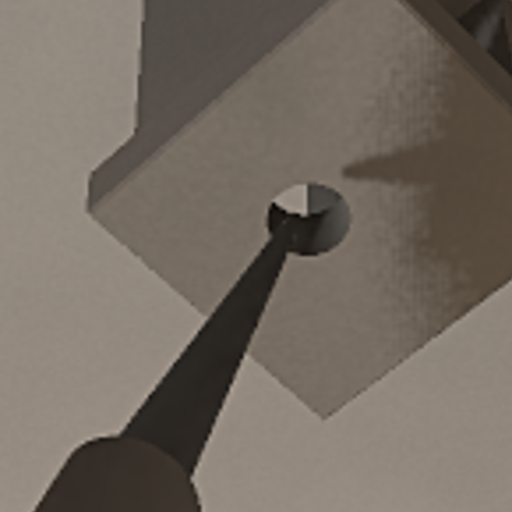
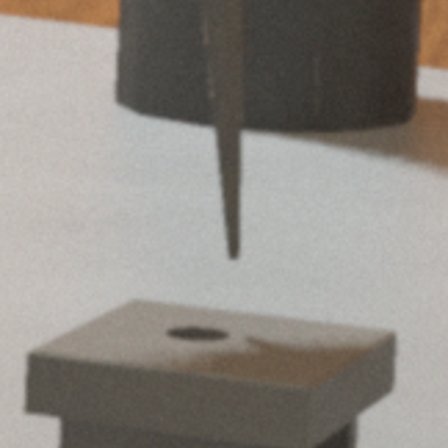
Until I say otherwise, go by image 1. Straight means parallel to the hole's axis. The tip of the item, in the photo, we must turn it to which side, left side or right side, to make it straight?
left

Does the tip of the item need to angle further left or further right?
Further left

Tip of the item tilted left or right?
Right

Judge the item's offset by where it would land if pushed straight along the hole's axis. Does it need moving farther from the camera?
Yes.

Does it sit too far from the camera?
No.

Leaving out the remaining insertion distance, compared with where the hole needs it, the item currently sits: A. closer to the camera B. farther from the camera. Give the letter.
A

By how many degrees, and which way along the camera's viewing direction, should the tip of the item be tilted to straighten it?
4° toward the camera

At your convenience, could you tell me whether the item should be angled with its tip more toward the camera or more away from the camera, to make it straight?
Toward

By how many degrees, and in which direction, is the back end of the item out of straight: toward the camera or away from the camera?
4°, toward the camera

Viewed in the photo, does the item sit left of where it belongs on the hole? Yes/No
Yes

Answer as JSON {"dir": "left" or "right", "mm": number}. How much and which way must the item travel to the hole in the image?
{"dir": "right", "mm": 1.2}
